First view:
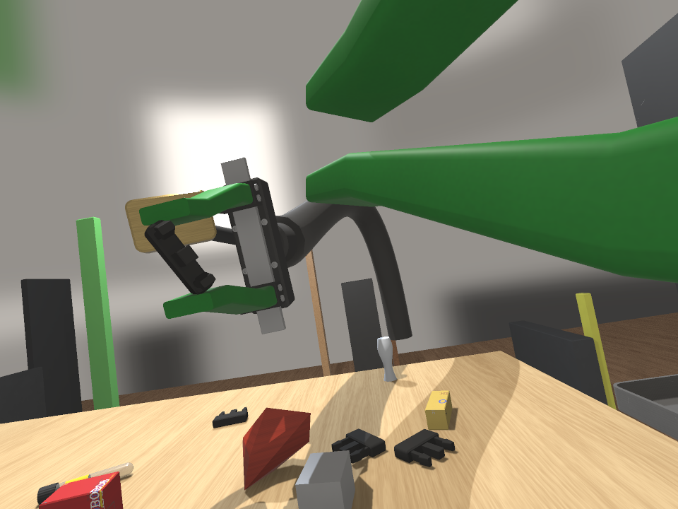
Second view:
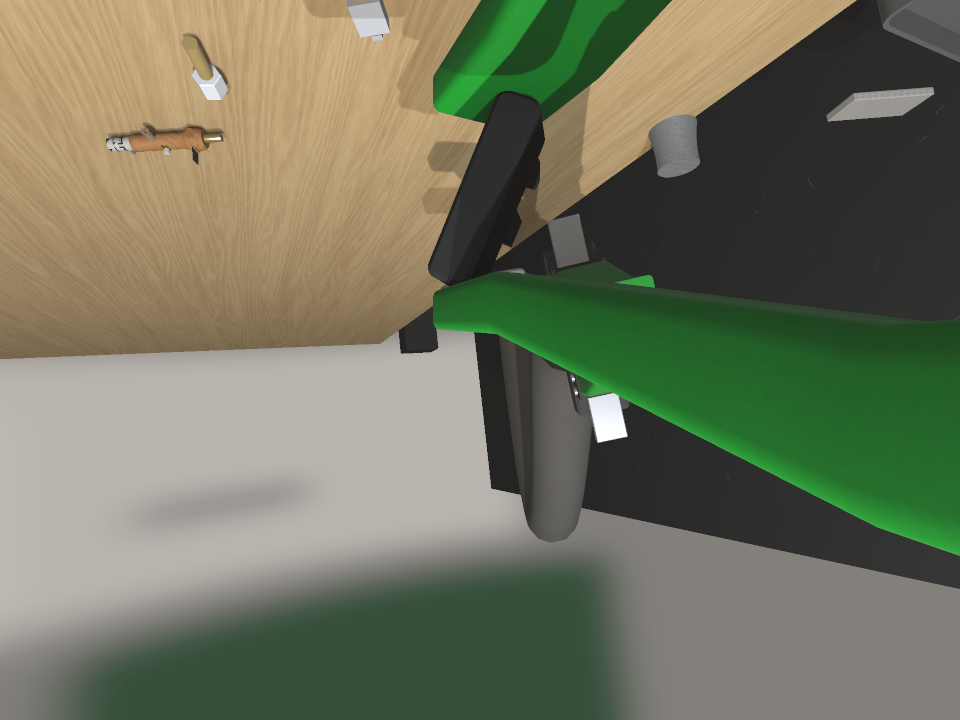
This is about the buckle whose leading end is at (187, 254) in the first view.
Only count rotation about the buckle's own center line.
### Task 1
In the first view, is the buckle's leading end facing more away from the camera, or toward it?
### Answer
Toward
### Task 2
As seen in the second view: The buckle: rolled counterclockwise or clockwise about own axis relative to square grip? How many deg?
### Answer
Clockwise, 23°
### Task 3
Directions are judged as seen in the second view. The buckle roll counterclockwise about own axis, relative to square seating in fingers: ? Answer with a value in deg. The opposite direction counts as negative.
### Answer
-23
